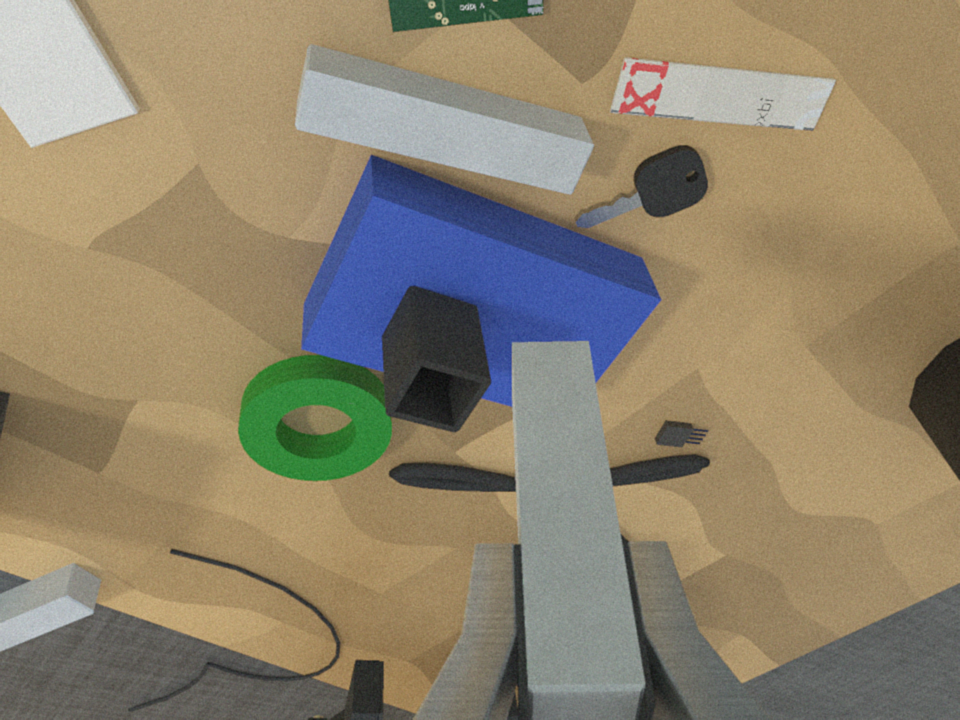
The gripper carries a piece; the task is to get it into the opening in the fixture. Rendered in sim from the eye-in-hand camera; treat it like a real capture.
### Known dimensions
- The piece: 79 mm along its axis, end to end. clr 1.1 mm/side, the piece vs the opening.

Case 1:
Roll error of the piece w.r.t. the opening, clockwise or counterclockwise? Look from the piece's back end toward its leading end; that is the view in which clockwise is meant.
counterclockwise
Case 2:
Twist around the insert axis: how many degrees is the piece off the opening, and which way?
28°, counterclockwise
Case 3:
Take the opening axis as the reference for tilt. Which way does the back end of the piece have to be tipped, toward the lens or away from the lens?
Away from the lens
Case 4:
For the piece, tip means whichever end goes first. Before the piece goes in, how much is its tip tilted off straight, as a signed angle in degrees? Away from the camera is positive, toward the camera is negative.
+4°
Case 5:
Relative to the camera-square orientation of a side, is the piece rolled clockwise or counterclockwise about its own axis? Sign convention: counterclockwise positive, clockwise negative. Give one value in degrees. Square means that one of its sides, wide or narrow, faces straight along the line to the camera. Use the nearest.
-6
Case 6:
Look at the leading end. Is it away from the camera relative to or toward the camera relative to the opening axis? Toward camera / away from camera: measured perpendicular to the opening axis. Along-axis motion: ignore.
toward
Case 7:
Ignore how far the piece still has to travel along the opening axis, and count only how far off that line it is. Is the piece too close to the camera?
Yes.
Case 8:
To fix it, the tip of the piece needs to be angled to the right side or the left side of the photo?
It needs to be angled to the left side.
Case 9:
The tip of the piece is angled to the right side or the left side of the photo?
It is angled to the right side.
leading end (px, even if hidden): (549, 368)
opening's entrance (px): (438, 397)
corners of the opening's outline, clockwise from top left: (421, 366), (482, 383), (453, 426), (394, 411)
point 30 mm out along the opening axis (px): (448, 482)
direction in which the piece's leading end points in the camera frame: [0.00, -0.63, 0.77]
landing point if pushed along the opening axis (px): (525, 280)
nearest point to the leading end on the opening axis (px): (449, 488)
